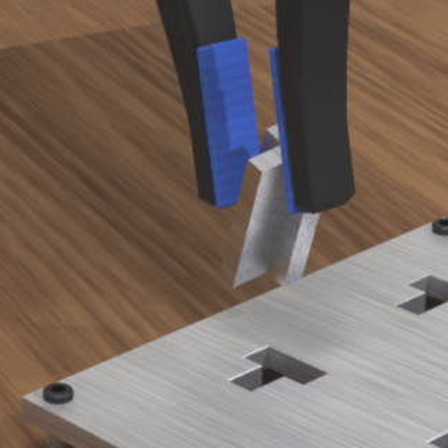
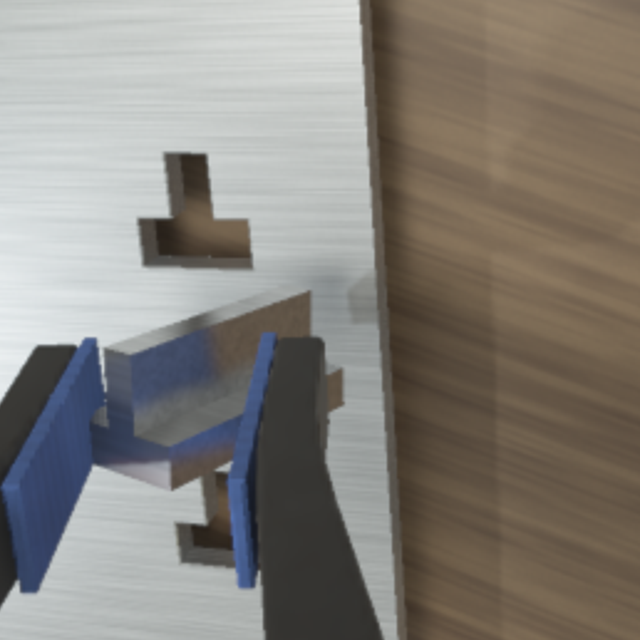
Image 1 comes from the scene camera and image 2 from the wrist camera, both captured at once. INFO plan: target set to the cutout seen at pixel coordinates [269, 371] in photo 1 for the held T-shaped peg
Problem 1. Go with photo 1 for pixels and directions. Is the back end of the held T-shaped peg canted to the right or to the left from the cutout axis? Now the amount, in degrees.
Right, 10°
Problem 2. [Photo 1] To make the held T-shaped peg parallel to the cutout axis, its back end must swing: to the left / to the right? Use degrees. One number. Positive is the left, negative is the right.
10
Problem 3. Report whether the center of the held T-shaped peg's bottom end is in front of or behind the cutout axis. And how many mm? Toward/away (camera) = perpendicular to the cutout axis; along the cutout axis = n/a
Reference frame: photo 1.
Behind, 24.7 mm
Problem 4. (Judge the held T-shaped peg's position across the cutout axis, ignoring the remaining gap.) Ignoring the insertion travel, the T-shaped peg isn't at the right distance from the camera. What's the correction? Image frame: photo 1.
Bring it closer to the camera.
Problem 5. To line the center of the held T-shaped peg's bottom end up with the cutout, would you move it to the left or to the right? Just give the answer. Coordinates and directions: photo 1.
Right
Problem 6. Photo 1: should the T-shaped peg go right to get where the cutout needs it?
yes
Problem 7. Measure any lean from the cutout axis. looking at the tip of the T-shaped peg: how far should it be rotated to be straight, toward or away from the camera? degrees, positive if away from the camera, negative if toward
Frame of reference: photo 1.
-18°
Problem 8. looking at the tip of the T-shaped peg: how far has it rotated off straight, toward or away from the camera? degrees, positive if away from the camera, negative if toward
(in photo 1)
+18°
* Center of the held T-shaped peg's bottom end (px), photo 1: (252, 269)
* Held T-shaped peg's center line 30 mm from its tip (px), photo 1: (278, 167)
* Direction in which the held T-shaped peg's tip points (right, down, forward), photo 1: [-0.13, 0.70, 0.71]
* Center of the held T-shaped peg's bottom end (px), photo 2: (298, 341)
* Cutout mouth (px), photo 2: (191, 211)
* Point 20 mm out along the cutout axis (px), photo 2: (131, 253)
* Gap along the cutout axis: 12.6 mm
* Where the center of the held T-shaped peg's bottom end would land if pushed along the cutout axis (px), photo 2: (325, 309)
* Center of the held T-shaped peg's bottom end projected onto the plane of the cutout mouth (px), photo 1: (251, 320)
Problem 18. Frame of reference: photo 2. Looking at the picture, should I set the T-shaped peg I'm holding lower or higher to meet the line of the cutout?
higher
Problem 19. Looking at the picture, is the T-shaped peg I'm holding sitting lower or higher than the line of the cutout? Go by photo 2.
lower
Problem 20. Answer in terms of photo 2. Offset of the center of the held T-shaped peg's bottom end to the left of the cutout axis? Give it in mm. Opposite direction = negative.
-21.0
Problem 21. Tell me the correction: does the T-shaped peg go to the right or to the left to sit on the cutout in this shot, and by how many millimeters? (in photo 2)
To the left, 21.0 millimeters
